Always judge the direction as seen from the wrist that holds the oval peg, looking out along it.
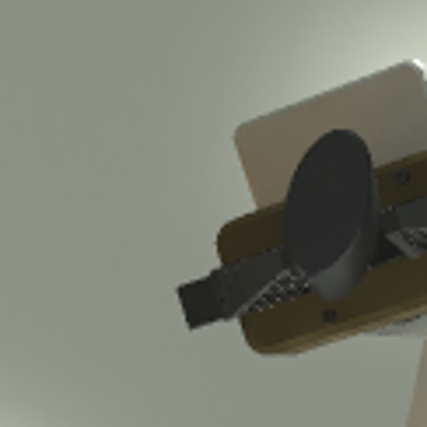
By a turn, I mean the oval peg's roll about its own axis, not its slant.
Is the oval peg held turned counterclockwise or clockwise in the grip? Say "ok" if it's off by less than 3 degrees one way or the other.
Counterclockwise
